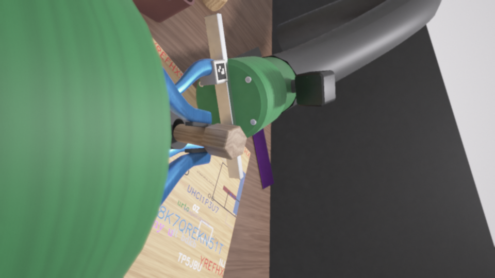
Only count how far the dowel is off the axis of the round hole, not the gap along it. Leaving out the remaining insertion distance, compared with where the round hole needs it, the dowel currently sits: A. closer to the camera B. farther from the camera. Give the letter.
A

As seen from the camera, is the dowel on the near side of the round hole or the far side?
near

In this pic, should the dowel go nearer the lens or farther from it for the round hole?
Farther

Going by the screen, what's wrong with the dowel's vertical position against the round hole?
It's low

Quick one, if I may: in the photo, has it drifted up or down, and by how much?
Down, 2 mm

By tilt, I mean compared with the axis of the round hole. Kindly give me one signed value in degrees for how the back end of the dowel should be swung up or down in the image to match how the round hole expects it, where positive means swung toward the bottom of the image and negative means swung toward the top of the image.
-6.4°

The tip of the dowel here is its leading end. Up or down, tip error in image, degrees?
Up 6.4°

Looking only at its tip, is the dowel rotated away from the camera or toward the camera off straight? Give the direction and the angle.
Away from the camera, 15.7°

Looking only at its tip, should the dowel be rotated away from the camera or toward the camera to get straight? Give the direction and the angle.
Toward the camera, 15.7°

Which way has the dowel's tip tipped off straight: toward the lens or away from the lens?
Away from the lens, by 15.7°.
